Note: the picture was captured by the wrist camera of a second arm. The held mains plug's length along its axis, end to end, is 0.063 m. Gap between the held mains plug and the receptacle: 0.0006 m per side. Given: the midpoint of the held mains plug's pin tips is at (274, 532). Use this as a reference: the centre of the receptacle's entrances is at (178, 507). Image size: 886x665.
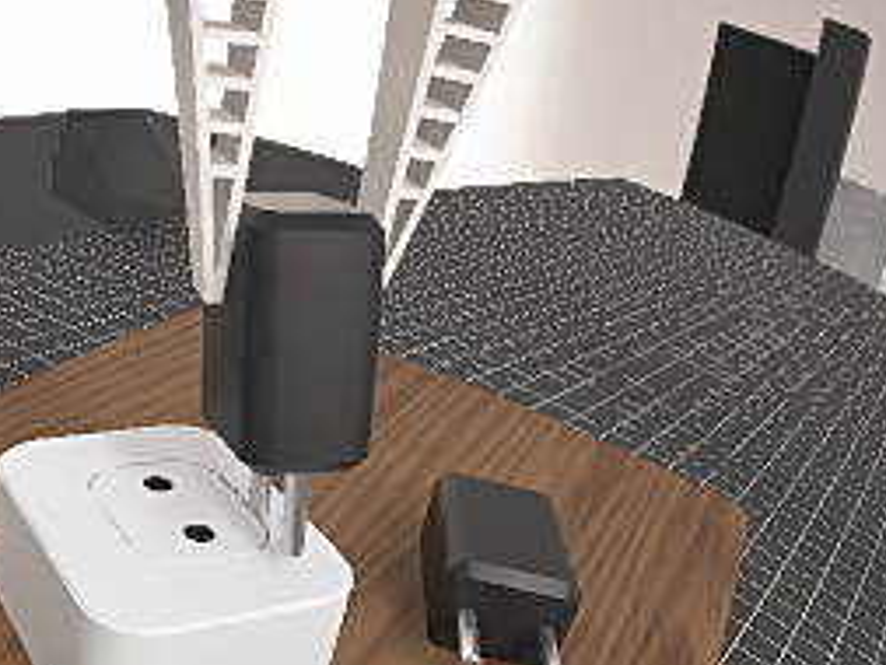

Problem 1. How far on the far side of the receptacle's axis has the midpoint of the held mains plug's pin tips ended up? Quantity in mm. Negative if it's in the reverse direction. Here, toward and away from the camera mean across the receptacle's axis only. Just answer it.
-5.5
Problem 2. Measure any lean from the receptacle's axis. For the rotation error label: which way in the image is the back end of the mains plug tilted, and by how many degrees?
Left, 6°
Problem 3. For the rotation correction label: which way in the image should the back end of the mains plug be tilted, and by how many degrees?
Right, 6°
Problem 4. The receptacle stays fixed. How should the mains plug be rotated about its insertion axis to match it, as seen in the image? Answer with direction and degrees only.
counterclockwise 12 degrees
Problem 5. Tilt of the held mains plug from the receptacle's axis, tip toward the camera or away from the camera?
toward
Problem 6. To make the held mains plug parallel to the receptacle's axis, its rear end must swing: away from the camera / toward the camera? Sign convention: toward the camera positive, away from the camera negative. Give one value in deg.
6
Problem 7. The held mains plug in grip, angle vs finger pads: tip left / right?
right
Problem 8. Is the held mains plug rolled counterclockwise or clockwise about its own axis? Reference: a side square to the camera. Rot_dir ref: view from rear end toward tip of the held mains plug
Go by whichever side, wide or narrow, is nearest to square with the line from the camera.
counterclockwise
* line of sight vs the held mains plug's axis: 65°
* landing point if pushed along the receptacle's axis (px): (273, 539)
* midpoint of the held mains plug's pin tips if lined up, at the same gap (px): (179, 500)
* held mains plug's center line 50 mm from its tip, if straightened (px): (321, 286)
